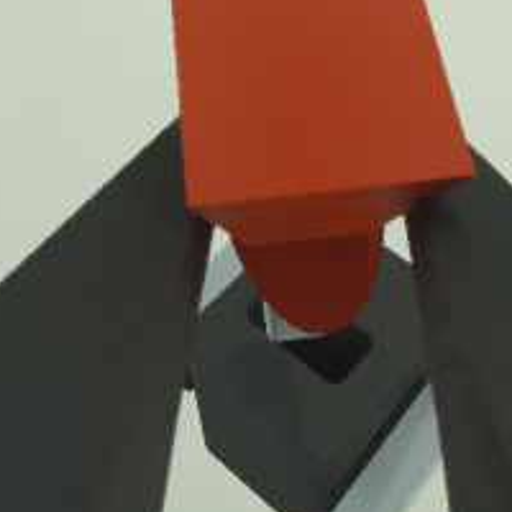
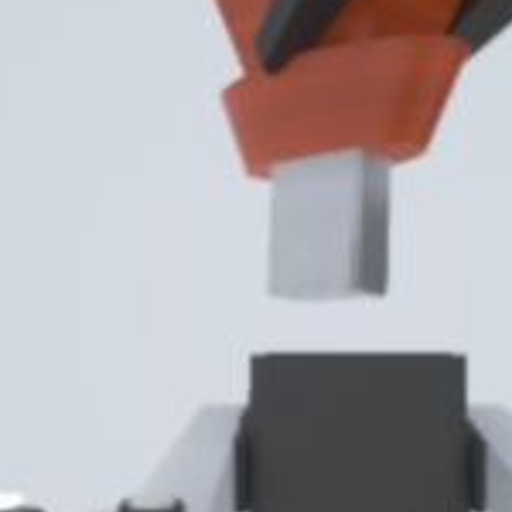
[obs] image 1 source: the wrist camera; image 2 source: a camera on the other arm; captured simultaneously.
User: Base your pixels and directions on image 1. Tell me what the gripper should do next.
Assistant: Swing the held fitting's back end 2° to the far side, pivoting on its leading end. Turn it 41° counterclockwise, as seen from its back end. Move the held fitting 2.6 mm right and 2.3 mm to the near side. Then push it straight in.

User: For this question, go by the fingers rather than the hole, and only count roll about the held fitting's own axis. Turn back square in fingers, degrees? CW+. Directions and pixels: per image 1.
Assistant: +9°

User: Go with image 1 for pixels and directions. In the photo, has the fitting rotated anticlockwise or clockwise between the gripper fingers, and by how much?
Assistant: It has rotated 9° anticlockwise between the fingers.

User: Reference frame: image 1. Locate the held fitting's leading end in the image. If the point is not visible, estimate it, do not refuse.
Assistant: [292, 283]

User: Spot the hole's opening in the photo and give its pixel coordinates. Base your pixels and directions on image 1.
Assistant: [308, 326]

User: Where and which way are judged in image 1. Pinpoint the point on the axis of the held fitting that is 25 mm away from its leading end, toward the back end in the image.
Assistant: [293, 196]

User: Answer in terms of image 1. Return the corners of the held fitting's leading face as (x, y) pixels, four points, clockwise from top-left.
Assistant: [255, 235], [312, 228], [330, 334], [269, 342]

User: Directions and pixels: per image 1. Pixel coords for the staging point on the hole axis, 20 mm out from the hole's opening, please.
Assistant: [309, 262]

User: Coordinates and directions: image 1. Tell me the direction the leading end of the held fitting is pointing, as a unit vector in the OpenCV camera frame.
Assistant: [-0.03, 0.63, 0.78]

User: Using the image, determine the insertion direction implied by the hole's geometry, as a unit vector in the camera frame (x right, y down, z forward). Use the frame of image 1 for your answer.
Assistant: [-0.01, 0.65, 0.76]

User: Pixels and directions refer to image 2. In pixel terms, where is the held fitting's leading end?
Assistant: [326, 297]

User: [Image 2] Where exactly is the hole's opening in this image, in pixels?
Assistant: [347, 359]

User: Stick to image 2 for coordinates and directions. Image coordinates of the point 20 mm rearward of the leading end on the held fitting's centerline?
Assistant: [330, 174]

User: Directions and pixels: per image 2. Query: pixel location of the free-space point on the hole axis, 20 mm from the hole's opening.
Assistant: [347, 235]

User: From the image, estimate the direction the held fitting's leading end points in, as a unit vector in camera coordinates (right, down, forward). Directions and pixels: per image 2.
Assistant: [-0.04, 0.99, -0.10]

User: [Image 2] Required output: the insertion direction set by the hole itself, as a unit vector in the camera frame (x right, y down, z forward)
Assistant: [0.00, 0.99, -0.12]

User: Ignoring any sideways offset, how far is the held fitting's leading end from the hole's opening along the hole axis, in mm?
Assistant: 9.9 mm

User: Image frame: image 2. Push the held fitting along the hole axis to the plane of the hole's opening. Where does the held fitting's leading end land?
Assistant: [326, 359]

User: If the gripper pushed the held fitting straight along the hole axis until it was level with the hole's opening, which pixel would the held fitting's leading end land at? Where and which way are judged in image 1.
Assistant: [292, 313]

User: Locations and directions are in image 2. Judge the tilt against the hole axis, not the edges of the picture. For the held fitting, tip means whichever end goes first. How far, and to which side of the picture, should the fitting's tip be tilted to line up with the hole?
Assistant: 2° to the right

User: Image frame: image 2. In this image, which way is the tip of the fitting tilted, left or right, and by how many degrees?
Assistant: Left, 2 degrees

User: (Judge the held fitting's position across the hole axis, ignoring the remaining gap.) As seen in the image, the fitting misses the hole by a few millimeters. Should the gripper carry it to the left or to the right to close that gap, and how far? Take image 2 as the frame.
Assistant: To the right, 3.5 mm

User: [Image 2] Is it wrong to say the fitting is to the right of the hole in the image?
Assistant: Yes
